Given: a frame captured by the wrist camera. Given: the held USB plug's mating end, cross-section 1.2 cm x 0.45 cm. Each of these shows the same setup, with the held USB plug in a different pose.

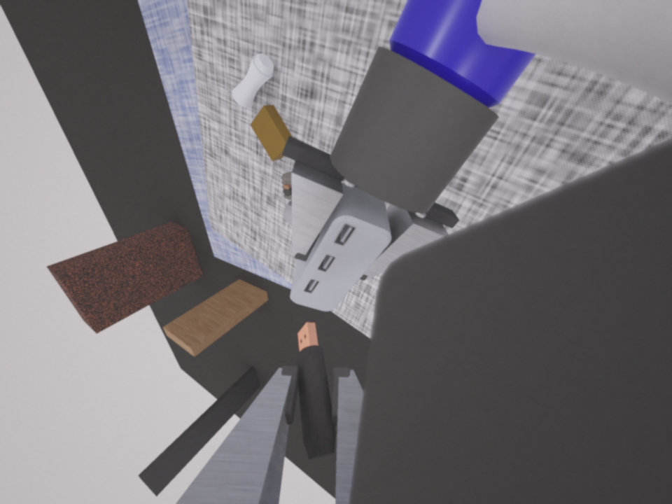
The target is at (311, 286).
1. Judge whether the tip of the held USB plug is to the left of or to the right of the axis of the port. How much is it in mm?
0.0 mm
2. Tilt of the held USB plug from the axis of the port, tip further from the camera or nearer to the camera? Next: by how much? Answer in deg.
nearer, 3°
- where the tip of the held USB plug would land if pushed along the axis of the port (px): (311, 286)
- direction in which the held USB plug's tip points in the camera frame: [-0.18, -0.75, 0.63]

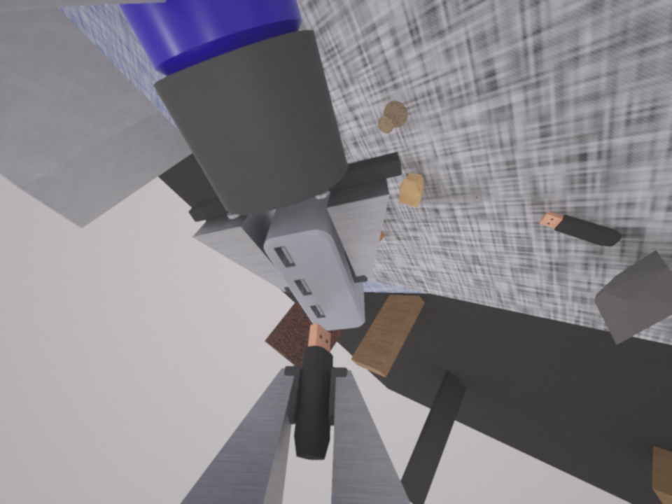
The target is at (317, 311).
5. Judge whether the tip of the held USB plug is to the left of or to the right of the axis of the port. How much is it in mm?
right, 2.3 mm
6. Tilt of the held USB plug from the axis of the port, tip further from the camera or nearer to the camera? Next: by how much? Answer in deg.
0°
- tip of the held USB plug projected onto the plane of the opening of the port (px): (322, 312)
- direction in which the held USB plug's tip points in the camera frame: [0.03, -0.71, 0.71]

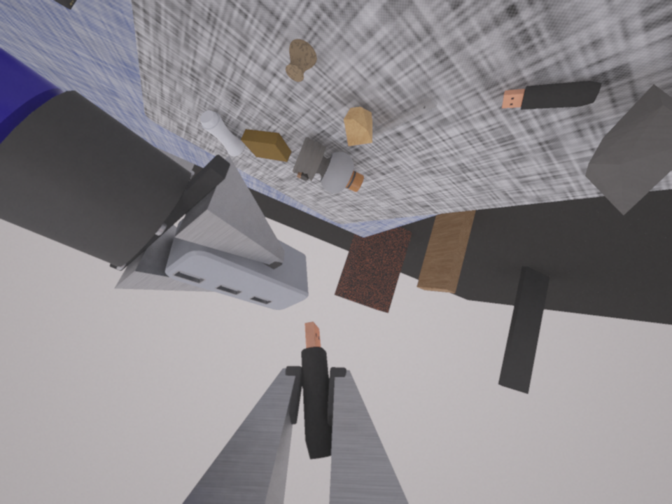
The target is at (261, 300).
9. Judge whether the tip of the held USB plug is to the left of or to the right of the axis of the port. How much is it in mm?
right, 26.7 mm
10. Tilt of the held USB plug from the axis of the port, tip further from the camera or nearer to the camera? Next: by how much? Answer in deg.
0°
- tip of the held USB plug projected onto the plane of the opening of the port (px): (309, 280)
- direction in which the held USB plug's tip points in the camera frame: [-0.12, -0.83, 0.55]

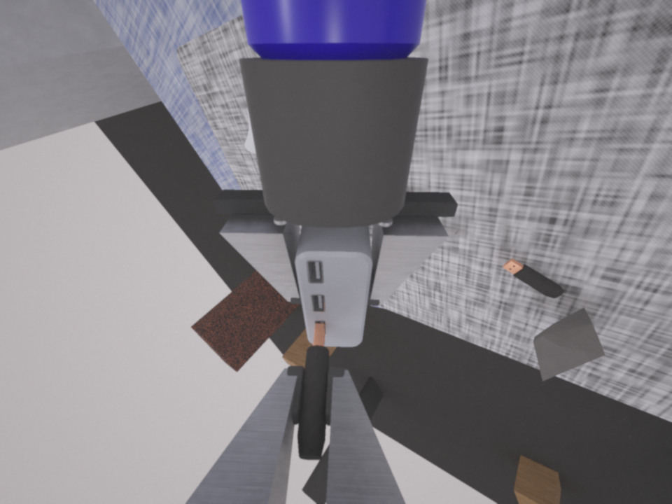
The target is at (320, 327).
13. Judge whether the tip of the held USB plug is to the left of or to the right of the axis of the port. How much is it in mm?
0.0 mm
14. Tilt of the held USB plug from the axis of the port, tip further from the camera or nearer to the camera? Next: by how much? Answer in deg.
0°
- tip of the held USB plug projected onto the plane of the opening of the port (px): (320, 327)
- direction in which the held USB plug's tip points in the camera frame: [0.03, -0.71, 0.71]

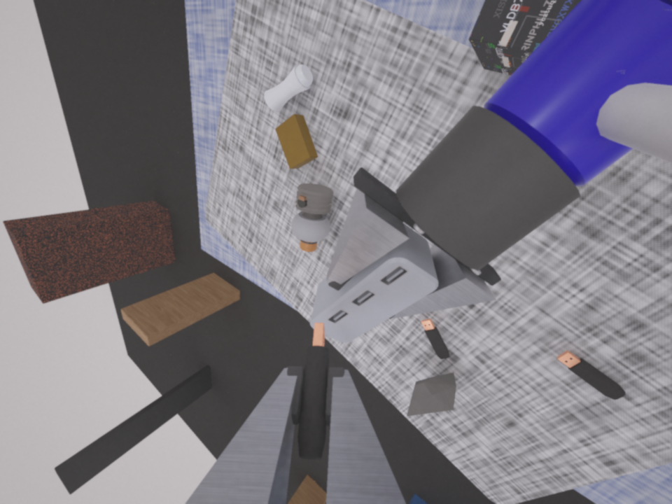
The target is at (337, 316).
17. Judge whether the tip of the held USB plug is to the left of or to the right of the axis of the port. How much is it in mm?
left, 8.4 mm
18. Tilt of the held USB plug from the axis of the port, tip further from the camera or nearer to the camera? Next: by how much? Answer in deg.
nearer, 6°
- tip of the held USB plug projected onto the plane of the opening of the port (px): (323, 309)
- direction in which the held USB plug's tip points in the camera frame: [0.03, -0.74, 0.67]

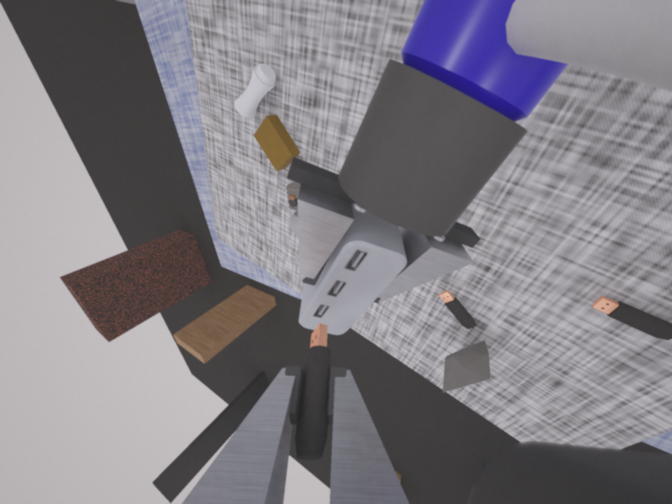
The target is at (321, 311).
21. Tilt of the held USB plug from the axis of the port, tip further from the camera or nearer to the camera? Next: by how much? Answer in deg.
further, 1°
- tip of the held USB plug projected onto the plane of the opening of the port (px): (321, 311)
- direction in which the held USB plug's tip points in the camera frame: [0.03, -0.70, 0.72]

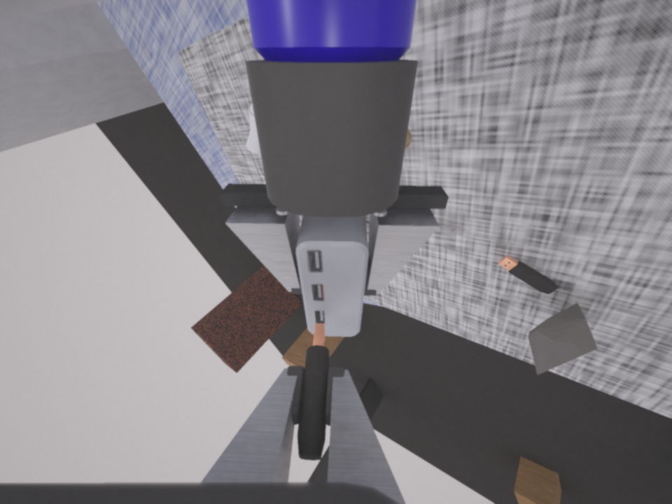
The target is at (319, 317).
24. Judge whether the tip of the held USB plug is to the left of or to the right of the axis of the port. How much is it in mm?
right, 0.7 mm
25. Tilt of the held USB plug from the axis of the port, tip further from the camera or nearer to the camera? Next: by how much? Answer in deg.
0°
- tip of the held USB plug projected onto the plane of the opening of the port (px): (321, 315)
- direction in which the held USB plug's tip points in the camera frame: [0.03, -0.70, 0.71]
